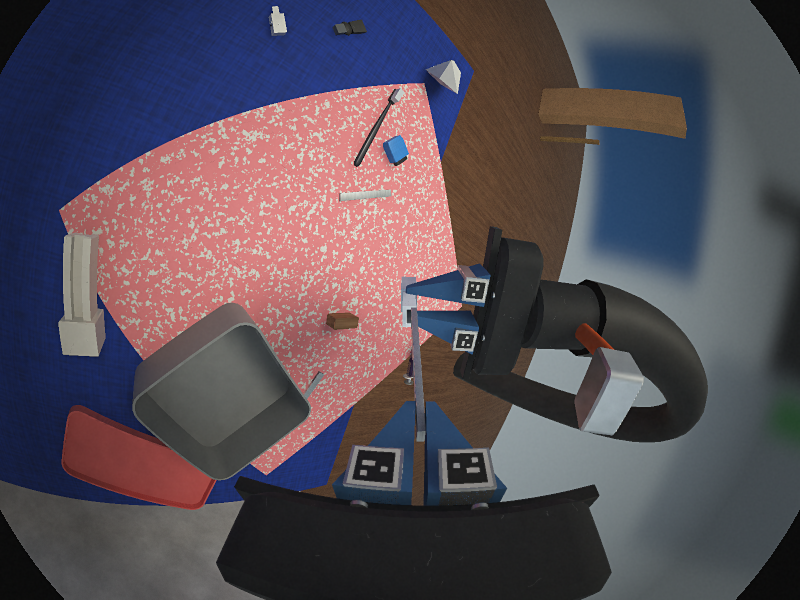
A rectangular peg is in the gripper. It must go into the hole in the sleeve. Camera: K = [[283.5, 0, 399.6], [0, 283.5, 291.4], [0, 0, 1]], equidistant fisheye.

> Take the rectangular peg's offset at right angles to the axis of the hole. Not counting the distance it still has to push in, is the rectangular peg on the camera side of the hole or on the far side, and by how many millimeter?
On the camera side, 4 mm.

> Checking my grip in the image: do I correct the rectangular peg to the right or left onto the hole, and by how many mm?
Left, 3 mm

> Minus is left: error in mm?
3 mm

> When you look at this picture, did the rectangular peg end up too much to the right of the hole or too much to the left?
right

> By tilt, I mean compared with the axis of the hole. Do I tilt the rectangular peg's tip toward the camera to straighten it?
No.

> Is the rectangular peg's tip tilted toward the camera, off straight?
Yes.

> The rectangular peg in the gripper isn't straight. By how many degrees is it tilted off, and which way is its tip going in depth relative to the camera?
14°, tip toward the camera
